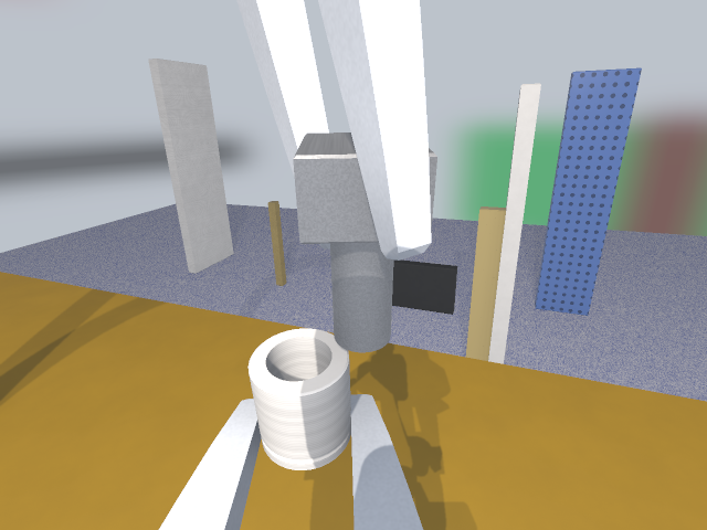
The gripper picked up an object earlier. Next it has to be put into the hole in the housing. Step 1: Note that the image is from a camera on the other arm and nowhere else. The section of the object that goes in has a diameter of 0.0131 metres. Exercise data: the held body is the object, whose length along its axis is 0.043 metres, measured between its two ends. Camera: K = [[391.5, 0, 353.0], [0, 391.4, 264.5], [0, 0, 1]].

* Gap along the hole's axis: 1.0 mm
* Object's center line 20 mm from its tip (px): (362, 256)
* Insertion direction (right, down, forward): [0.02, 0.89, 0.46]
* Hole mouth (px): (299, 357)
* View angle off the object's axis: 53°

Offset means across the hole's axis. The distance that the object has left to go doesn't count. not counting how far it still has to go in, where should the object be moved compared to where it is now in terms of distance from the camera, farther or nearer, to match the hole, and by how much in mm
nearer, 5.4 mm
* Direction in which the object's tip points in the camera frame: [0.01, 0.89, 0.46]
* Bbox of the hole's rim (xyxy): [265, 337, 331, 381]
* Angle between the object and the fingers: 20°
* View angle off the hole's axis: 50°
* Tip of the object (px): (362, 334)
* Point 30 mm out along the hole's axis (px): (284, 229)
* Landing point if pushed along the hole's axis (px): (362, 337)

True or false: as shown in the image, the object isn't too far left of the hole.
True
